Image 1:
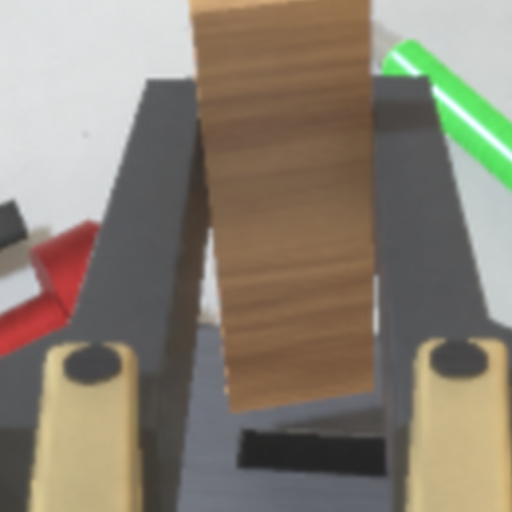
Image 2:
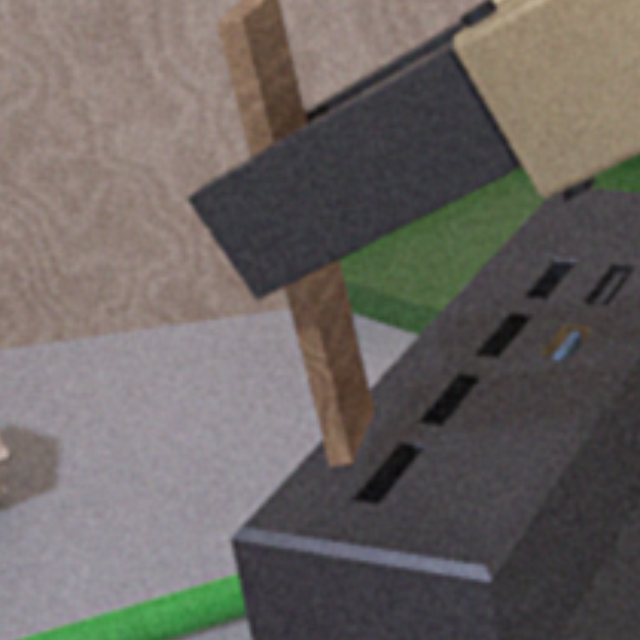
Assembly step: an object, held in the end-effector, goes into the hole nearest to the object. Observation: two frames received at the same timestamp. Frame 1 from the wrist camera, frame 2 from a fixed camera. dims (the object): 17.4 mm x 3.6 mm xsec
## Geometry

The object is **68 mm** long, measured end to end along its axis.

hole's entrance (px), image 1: [316, 452]
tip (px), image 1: [300, 390]
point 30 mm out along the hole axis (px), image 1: [307, 327]
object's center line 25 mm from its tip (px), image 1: [293, 263]
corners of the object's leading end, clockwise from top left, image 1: [226, 388], [368, 365], [374, 392], [230, 414]
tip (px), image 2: [353, 438]
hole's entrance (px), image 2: [388, 472]
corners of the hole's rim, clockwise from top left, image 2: [398, 442], [425, 445], [377, 504], [349, 499]
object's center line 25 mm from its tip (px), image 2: [318, 294]
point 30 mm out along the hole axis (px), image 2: [365, 304]
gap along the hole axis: 6.9 mm
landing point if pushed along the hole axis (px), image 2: [358, 475]
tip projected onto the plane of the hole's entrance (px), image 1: [302, 417]

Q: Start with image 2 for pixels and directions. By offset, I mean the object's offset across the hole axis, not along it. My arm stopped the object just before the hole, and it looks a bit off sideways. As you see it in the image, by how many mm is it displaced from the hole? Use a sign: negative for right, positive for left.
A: +4.8 mm

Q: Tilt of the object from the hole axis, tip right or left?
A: right

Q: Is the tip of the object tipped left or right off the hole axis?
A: right

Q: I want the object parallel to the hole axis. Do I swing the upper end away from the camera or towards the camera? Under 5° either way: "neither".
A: neither

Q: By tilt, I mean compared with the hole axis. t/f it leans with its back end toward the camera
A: false

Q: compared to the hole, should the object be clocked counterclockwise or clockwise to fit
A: clockwise

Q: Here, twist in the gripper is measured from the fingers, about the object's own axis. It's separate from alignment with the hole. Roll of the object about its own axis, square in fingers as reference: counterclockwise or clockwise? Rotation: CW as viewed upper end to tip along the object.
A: counterclockwise

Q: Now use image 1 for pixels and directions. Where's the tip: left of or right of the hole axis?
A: left
